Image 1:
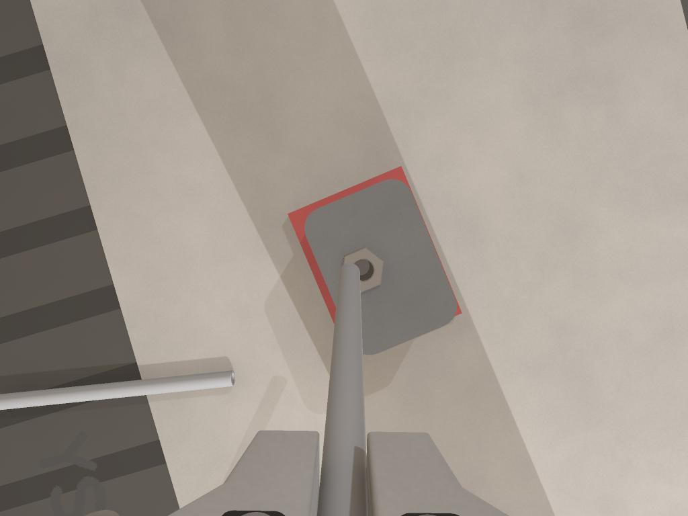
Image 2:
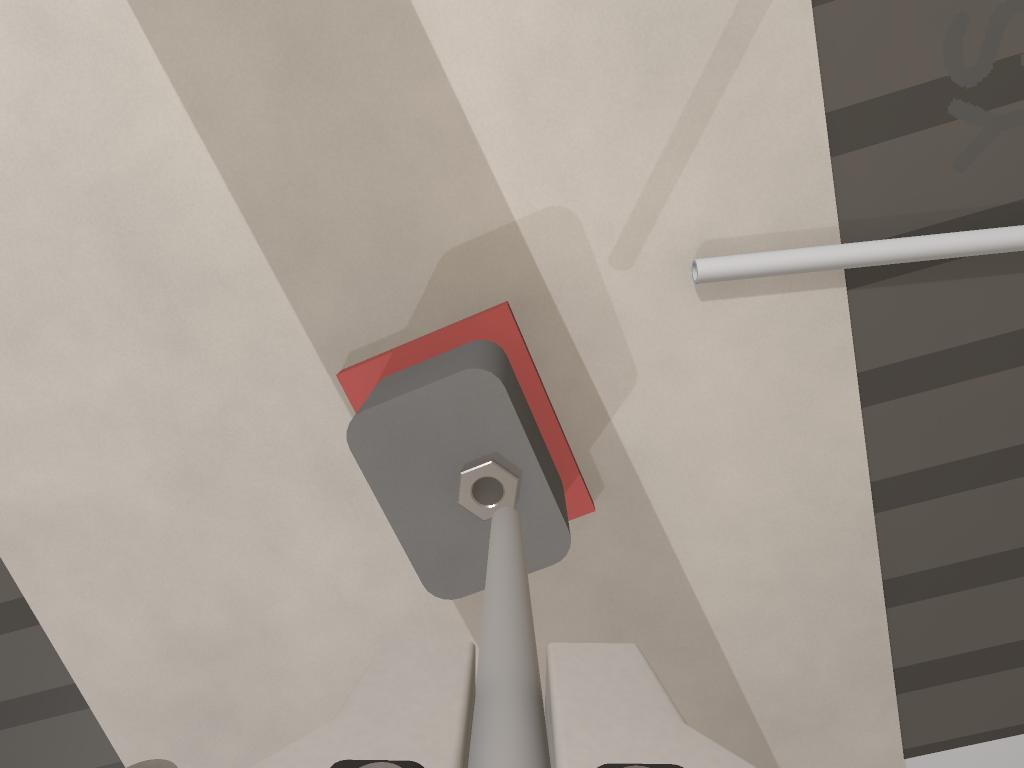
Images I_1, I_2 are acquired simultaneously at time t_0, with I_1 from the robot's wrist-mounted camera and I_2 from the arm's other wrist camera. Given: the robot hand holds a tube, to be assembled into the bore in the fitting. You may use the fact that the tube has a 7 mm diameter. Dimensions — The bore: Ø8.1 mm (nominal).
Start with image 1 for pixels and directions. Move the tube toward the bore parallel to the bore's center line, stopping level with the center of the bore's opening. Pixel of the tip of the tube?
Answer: [349, 269]

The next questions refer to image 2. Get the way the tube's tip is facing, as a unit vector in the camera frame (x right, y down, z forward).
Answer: [-0.01, 0.00, 1.00]

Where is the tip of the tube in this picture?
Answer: [506, 521]

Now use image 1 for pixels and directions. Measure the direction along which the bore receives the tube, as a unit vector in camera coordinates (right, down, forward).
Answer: [0.00, -0.03, 1.00]

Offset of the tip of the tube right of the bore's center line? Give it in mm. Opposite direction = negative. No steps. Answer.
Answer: -5.1

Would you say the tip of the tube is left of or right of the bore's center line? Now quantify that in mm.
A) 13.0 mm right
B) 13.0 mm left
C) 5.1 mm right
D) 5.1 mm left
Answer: D

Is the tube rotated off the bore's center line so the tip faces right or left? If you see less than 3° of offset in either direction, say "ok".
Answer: ok

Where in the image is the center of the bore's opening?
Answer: [362, 270]

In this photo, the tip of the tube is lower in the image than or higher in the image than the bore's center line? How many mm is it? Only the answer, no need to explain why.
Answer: higher, 0.1 mm

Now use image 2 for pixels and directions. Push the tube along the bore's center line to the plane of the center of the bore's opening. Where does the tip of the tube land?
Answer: [507, 492]

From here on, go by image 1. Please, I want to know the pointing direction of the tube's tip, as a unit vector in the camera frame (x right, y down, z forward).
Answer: [0.02, -0.33, 0.94]

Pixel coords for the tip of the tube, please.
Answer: [349, 272]

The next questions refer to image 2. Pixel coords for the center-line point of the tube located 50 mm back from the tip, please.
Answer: [507, 592]

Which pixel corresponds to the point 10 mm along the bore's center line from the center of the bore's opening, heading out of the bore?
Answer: [485, 511]

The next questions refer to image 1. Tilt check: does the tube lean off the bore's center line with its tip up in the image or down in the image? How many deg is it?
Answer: up, 17°

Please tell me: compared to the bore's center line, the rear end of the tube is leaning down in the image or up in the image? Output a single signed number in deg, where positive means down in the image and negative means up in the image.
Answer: 17

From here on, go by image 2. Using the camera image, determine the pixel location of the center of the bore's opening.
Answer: [487, 492]
